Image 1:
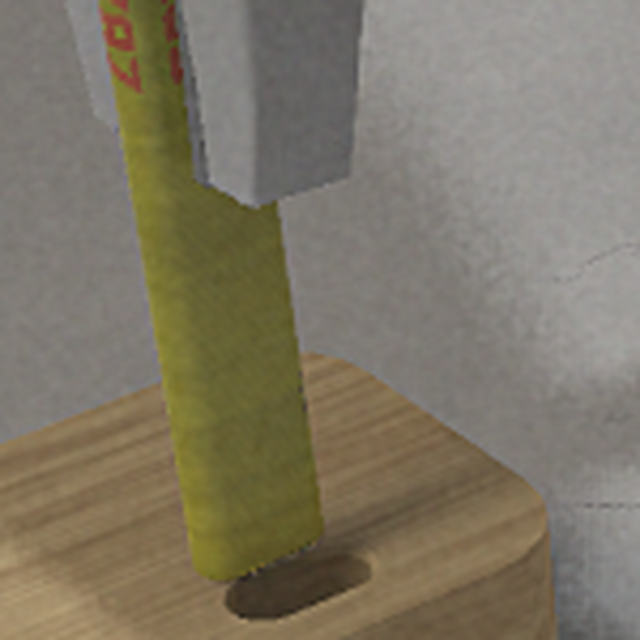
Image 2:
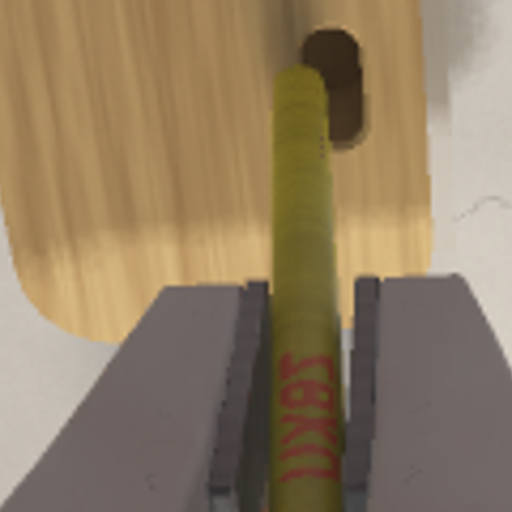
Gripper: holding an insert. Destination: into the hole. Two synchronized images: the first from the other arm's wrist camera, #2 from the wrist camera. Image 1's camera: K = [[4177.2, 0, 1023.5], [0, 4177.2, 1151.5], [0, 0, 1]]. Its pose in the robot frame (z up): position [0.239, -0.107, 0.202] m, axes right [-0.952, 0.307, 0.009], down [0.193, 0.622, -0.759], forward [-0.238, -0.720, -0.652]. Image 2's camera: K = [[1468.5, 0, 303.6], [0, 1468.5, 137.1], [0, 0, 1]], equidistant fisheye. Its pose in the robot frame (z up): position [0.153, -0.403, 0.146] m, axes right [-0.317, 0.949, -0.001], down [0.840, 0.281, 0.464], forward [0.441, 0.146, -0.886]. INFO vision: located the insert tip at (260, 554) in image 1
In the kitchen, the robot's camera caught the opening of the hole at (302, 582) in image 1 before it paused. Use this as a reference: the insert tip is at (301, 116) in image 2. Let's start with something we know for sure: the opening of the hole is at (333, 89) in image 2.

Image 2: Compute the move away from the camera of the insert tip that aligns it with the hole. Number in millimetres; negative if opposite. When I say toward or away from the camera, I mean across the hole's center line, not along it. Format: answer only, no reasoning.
-1.8

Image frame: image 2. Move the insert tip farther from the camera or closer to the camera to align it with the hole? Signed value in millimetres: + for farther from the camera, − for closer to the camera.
-1.8

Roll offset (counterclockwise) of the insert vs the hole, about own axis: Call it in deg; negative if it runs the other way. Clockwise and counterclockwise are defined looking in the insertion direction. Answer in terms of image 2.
0

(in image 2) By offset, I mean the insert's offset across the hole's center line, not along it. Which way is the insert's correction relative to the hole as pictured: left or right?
Right

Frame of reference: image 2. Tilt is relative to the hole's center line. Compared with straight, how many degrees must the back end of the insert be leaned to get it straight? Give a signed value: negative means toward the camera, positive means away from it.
-2°

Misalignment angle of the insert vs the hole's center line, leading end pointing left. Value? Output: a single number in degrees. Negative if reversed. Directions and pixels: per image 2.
1

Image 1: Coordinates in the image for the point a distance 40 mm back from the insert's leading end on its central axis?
(186, 78)

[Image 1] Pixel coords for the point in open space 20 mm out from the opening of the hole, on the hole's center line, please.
(274, 352)

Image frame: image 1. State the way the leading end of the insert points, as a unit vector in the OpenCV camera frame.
[0.01, 0.74, 0.68]

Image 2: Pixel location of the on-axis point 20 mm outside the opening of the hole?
(337, 200)

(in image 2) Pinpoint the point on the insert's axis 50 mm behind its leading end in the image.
(312, 504)

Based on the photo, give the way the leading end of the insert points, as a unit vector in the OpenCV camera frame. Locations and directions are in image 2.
[-0.01, -0.49, 0.87]

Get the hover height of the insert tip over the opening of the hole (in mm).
1.7 mm

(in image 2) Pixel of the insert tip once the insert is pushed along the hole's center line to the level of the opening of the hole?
(301, 107)

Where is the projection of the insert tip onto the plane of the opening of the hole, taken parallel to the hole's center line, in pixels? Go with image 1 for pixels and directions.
(262, 573)

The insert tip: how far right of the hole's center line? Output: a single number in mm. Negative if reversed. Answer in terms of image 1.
-2.9

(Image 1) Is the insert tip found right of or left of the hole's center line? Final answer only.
left

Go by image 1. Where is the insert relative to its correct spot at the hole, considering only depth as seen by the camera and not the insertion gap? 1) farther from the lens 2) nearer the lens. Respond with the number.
1
